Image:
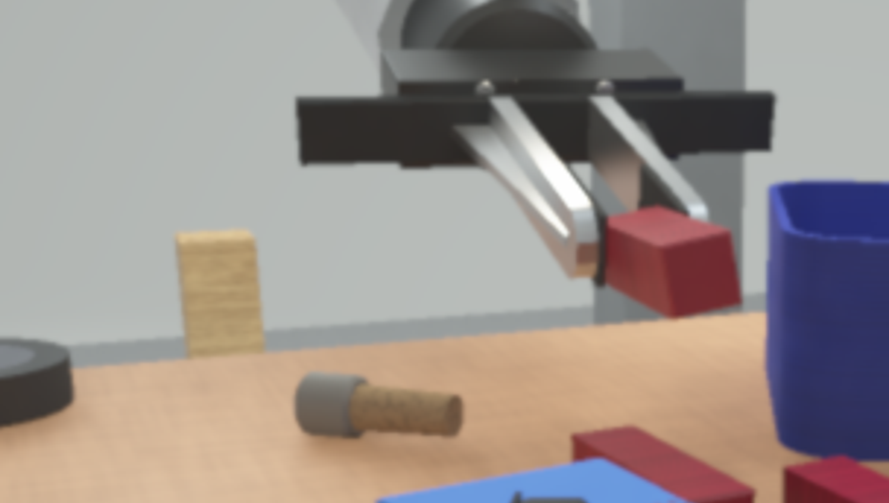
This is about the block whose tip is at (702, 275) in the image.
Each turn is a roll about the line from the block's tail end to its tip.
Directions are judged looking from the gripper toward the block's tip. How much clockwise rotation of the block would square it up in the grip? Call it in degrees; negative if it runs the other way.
-9
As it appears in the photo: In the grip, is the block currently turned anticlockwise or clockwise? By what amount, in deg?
9 deg anticlockwise
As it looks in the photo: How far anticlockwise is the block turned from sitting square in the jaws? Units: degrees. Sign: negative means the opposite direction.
+9
